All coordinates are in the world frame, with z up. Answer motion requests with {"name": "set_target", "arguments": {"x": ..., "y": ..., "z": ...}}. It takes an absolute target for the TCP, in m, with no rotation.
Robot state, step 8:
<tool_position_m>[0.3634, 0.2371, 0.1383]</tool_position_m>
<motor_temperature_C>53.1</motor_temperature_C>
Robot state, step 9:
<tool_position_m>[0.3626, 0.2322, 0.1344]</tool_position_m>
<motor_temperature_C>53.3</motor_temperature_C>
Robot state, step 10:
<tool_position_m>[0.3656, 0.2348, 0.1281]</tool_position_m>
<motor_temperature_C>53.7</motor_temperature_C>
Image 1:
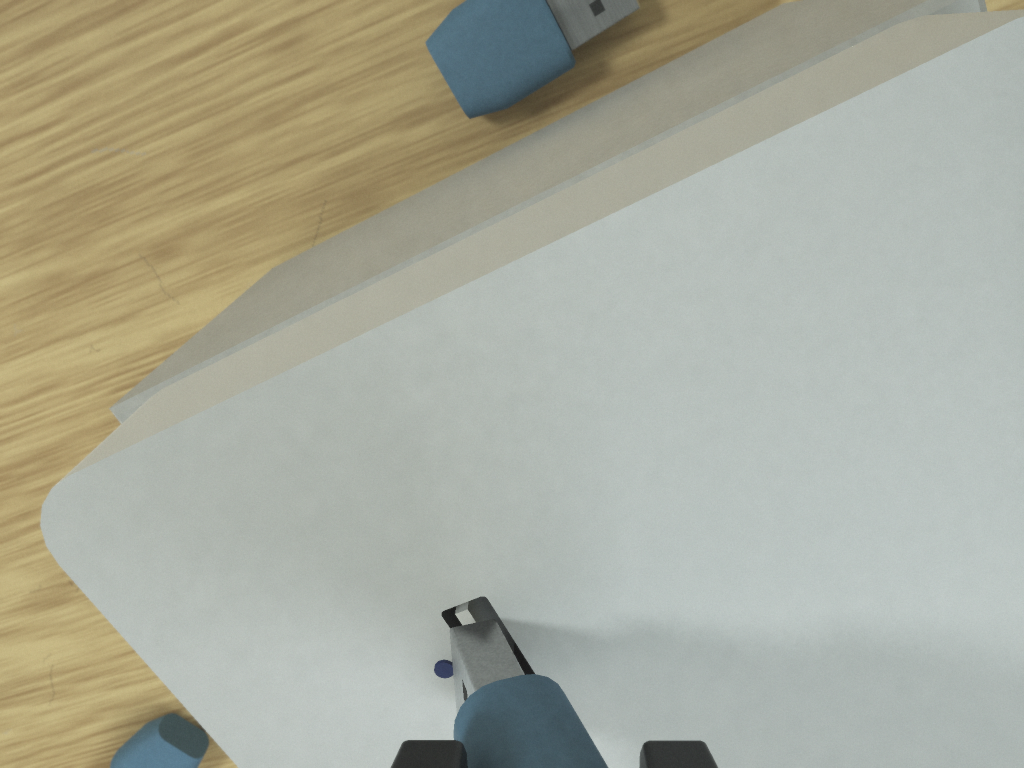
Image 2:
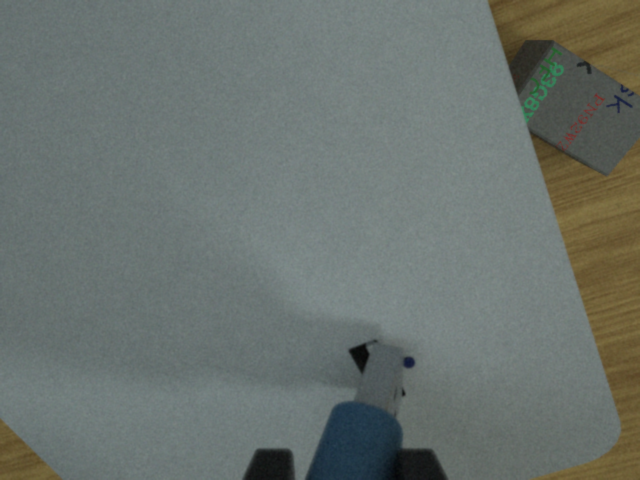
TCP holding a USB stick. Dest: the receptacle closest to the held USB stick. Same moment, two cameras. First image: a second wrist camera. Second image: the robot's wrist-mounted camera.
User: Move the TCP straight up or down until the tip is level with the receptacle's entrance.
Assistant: {"name": "set_target", "arguments": {"x": 0.3656, "y": 0.2348, "z": 0.1263}}
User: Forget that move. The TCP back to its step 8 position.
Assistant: {"name": "set_target", "arguments": {"x": 0.3634, "y": 0.2371, "z": 0.1383}}
